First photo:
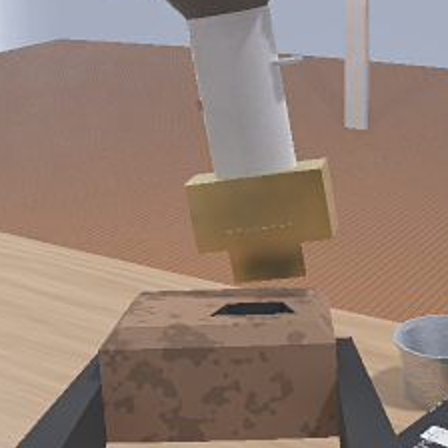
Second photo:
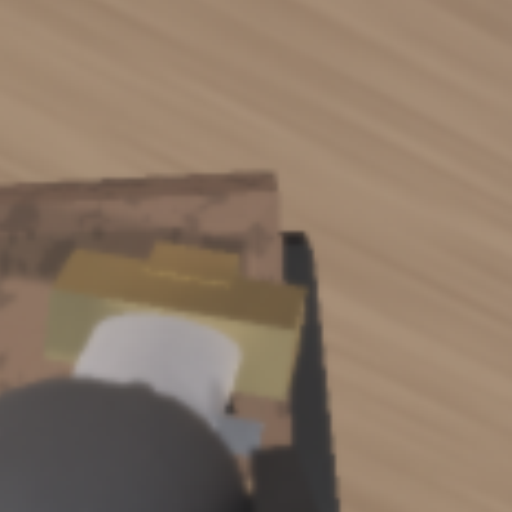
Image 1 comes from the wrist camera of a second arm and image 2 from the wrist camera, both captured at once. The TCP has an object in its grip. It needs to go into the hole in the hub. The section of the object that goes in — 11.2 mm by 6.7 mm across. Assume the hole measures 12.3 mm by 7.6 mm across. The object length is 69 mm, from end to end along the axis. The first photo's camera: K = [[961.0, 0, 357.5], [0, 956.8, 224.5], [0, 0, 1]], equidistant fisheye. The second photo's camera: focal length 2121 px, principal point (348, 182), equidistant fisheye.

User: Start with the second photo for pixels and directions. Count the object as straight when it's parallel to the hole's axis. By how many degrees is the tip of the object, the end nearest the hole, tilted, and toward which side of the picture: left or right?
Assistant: 8° to the right
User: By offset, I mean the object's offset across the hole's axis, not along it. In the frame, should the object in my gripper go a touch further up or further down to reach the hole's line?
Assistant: down
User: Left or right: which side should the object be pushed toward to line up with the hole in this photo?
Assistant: left
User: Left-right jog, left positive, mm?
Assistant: 3 mm
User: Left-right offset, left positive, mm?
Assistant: -3 mm
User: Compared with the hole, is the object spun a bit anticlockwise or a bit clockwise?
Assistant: clockwise
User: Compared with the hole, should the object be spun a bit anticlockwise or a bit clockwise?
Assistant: anticlockwise
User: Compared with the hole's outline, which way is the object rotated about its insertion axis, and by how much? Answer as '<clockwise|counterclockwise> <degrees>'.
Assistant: clockwise 11
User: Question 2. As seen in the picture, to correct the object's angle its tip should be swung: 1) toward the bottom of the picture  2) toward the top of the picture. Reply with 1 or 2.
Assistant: 1
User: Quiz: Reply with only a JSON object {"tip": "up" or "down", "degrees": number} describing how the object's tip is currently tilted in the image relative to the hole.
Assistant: {"tip": "up", "degrees": 8}
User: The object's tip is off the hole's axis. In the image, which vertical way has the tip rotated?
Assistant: Up
